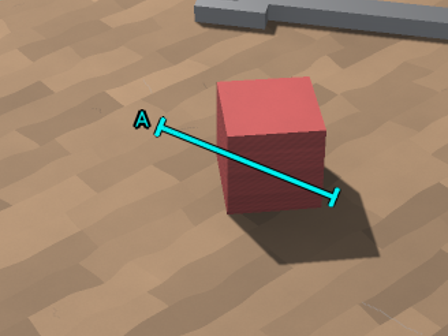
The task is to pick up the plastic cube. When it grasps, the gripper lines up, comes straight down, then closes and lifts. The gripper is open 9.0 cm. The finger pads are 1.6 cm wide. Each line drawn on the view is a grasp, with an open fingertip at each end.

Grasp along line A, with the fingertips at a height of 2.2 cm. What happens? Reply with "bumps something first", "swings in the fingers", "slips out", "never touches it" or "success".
slips out
